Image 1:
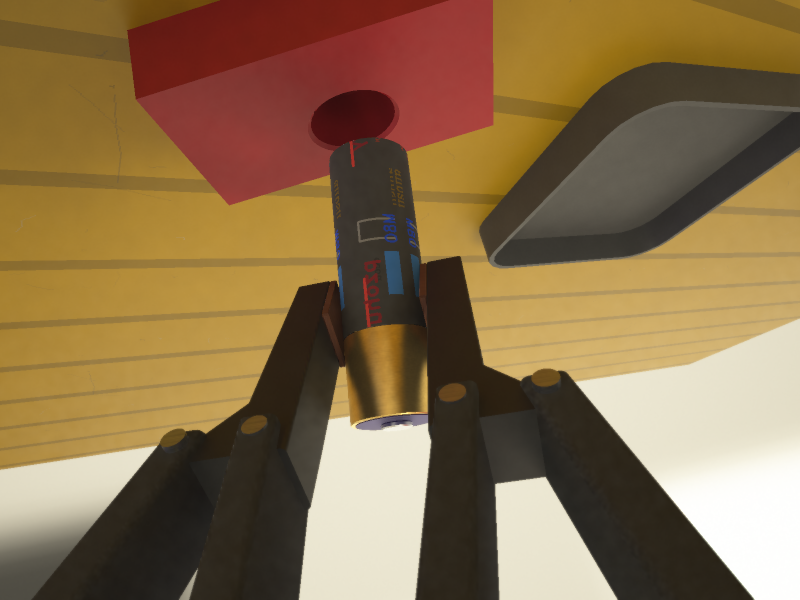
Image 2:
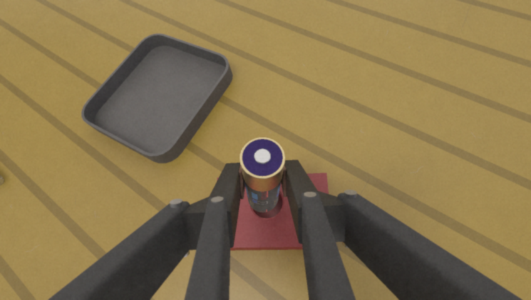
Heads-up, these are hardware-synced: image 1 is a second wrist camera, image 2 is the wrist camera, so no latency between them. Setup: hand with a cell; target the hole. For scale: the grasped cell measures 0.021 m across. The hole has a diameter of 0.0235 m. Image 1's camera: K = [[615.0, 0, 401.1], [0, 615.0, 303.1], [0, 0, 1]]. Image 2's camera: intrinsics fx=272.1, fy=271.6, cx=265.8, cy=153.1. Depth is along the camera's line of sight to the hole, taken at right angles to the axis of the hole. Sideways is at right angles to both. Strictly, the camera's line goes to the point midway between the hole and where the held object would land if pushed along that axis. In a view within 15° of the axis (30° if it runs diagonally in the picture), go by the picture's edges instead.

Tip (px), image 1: (368, 159)
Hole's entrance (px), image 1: (354, 122)
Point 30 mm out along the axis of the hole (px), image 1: (379, 217)
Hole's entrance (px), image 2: (266, 202)
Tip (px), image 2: (262, 197)
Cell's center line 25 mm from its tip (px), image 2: (262, 186)
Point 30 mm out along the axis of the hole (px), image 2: (260, 190)
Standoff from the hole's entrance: 12.5 mm
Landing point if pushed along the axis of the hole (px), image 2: (265, 201)
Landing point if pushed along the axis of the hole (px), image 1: (358, 121)

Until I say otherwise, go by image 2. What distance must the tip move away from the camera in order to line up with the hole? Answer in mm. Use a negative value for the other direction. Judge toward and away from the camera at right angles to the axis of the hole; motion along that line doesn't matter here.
-0.6

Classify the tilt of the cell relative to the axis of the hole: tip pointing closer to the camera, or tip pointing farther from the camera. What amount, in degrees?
4° farther

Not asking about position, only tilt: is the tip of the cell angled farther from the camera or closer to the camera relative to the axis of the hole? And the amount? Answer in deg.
4° farther

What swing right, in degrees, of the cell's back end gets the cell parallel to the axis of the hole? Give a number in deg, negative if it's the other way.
-7

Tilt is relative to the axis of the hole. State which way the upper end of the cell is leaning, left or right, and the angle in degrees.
Right, 7 degrees
